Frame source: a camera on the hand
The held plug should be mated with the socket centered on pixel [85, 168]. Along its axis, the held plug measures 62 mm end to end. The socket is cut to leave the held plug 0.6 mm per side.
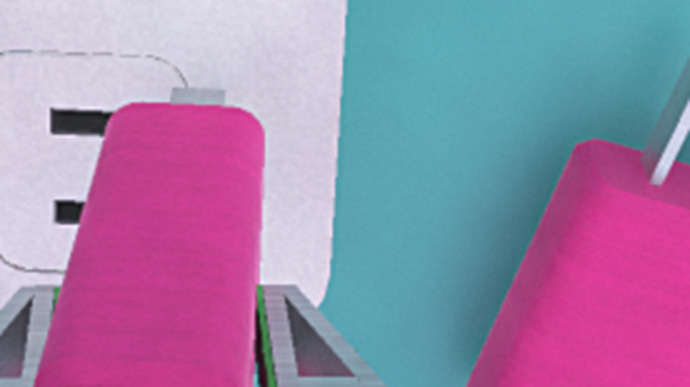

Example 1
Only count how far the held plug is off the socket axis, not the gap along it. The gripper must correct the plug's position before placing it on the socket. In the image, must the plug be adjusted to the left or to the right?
To the left
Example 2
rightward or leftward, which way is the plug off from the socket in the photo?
rightward
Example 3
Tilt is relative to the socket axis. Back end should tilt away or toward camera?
toward
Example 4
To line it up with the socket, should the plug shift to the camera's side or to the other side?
the other side
